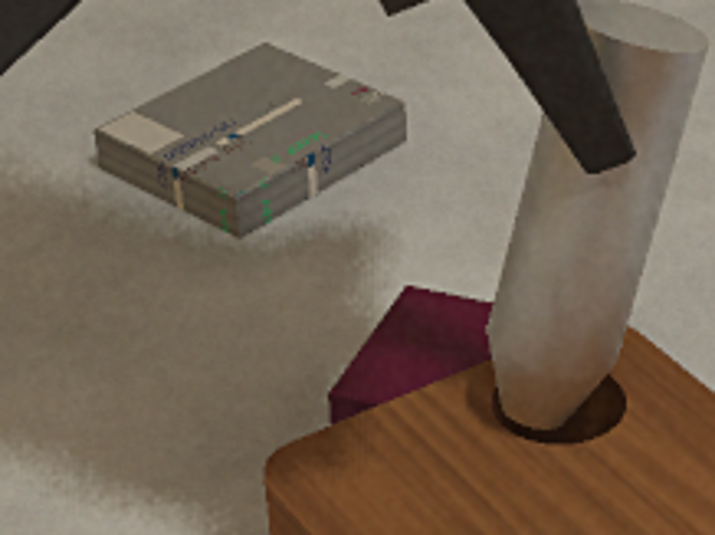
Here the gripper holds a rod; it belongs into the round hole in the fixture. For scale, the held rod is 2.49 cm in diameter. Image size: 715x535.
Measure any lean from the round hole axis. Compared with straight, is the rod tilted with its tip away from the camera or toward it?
It's tilted with its tip toward the camera.
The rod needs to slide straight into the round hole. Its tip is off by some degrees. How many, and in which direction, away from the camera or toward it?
10.6 degrees, toward the camera.
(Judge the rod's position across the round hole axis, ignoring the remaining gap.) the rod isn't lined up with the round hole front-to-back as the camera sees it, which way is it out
forward, toward the camera
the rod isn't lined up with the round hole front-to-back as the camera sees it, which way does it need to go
back, away from the camera
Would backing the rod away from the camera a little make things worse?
No
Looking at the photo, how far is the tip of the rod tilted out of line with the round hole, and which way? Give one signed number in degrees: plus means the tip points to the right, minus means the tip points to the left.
-13.6°
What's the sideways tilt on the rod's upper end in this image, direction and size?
Right, 13.6°
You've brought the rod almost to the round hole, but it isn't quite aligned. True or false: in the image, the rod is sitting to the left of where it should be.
True
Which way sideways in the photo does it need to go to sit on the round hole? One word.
right
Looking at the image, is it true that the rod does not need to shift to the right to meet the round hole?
No
